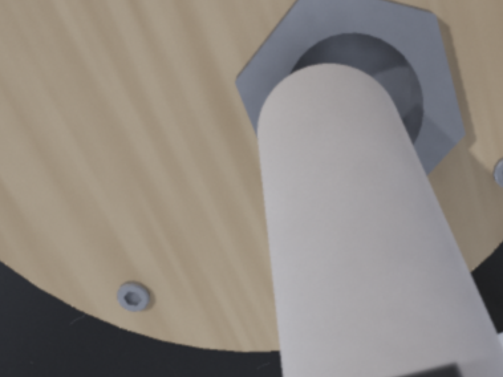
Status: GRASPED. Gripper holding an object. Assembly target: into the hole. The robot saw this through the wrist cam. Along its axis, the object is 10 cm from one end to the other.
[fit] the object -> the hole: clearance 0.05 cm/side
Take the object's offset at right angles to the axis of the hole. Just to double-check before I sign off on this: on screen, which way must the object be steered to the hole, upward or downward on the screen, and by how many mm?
Upward, 1.9 mm

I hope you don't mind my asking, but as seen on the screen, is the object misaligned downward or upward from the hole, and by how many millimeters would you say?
Downward, 1.9 mm

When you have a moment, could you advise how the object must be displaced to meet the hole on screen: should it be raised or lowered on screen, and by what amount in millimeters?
Raised, 1.9 mm

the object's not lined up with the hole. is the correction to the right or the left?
to the right

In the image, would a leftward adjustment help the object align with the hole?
No

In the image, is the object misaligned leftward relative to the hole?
Yes

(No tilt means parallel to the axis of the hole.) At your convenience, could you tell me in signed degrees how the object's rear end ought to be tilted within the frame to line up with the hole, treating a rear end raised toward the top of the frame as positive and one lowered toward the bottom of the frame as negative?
+10°

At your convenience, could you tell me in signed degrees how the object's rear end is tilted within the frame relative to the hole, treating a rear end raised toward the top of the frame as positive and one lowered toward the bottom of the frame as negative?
-10°

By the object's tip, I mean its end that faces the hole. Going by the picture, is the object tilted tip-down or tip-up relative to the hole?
tip-up

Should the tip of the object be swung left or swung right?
It should be swung right.

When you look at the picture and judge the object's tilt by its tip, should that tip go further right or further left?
The tip should go further right.
